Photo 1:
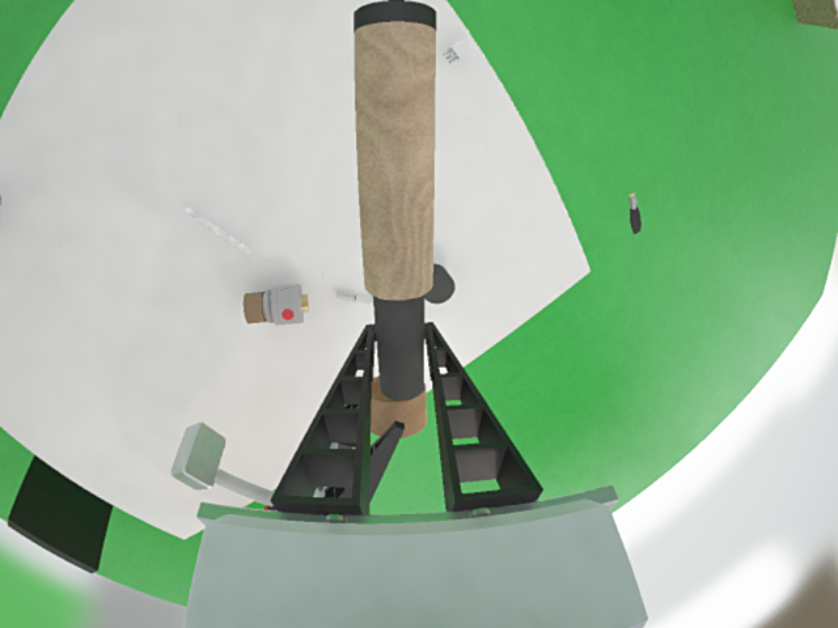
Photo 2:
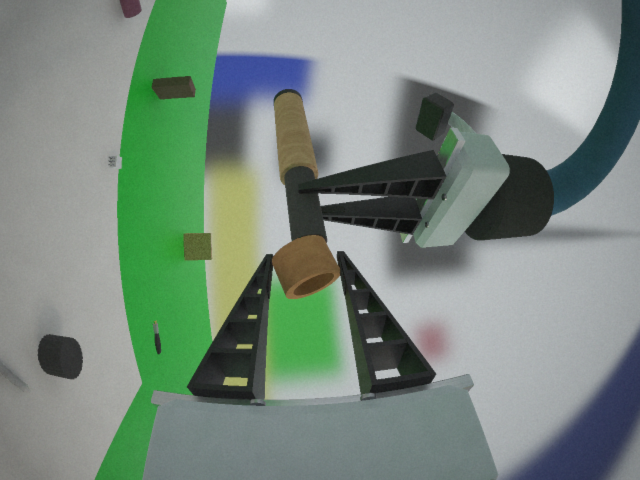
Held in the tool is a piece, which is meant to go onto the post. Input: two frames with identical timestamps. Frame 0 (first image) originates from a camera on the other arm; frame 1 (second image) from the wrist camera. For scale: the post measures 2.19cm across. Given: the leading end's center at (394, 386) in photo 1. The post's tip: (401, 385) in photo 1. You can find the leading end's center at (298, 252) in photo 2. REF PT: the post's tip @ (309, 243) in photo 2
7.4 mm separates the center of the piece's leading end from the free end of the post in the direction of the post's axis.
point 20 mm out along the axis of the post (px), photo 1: (403, 413)
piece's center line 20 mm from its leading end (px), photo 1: (396, 418)
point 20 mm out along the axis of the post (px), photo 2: (314, 273)
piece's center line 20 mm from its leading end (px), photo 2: (312, 282)
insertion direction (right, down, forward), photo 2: [-0.16, -0.86, 0.48]
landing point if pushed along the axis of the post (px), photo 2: (297, 241)
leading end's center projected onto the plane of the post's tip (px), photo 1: (393, 375)
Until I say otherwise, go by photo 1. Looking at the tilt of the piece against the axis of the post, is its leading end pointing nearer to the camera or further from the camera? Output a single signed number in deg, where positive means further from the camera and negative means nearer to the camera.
15.7
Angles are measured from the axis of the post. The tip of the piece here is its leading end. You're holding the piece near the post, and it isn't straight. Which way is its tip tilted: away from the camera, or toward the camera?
away
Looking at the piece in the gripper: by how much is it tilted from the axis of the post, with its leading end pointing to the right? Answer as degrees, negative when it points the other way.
-0.4
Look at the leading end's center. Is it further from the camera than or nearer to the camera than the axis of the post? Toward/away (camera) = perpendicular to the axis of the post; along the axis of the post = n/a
further
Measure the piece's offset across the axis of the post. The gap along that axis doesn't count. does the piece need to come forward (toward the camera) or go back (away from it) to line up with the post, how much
forward, 7.7 mm
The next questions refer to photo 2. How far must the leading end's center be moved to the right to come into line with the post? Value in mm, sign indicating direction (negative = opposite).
7.4
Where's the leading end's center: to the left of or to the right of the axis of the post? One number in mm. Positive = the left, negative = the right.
7.4
